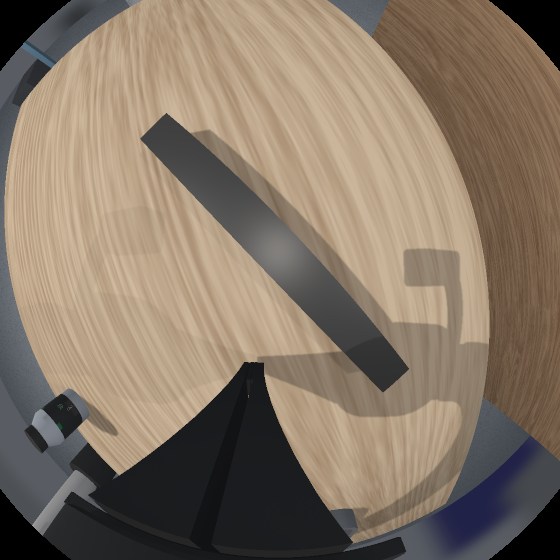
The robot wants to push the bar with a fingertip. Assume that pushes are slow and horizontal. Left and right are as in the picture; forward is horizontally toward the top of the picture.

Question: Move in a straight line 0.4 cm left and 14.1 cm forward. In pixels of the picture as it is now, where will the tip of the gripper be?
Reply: (246, 148)

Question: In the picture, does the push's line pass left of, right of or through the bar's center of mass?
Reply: Left of it

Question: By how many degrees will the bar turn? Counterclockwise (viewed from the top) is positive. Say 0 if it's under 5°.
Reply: -20
